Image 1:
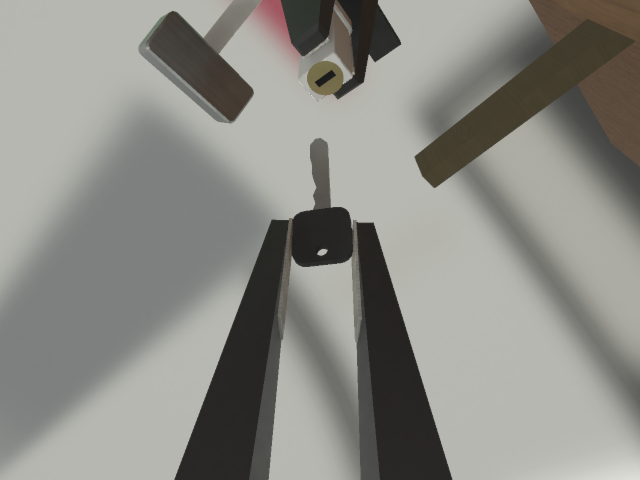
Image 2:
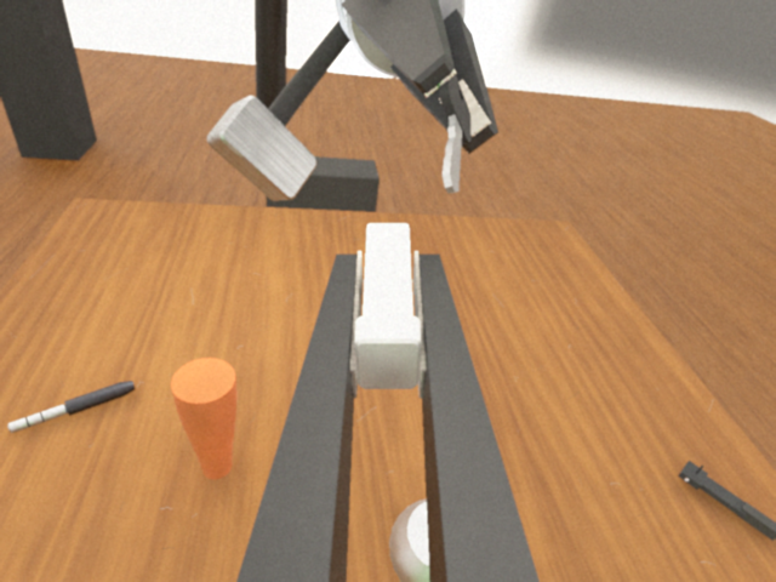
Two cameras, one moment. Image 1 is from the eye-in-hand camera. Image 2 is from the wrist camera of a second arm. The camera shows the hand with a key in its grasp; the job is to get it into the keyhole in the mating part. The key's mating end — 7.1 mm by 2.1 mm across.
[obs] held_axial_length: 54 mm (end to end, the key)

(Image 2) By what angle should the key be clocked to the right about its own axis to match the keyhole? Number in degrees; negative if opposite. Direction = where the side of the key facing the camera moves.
27

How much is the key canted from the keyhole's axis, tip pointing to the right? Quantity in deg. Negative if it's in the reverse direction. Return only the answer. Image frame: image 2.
-8

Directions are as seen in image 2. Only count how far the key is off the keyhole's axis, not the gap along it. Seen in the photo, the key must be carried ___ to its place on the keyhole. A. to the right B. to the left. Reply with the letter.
B

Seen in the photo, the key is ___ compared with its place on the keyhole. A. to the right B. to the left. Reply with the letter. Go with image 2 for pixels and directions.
A

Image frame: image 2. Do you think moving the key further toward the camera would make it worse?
Yes

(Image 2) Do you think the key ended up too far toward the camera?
Yes

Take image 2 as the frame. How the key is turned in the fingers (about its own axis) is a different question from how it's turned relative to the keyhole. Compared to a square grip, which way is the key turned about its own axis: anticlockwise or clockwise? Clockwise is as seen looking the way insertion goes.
anticlockwise

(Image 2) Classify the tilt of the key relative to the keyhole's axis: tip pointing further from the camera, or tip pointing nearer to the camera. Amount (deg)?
3° further

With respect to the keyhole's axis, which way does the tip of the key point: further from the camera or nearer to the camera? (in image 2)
further
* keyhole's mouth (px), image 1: (325, 78)
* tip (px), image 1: (318, 140)
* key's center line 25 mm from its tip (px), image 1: (320, 190)
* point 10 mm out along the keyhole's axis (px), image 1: (325, 94)
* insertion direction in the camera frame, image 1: [0.00, -0.78, 0.62]
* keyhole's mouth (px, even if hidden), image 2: (388, 245)
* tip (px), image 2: (450, 189)
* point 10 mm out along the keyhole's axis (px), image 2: (388, 224)
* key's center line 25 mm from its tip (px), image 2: (453, 138)
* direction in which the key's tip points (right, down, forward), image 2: [-0.13, 0.76, -0.64]
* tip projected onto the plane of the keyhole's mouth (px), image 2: (451, 199)
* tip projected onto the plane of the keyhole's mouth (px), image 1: (318, 132)

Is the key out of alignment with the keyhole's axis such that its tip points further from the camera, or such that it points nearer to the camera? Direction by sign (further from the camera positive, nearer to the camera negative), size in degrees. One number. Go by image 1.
-8

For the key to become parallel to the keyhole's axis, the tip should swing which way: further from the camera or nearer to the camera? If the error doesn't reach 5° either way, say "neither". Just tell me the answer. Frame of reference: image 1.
further
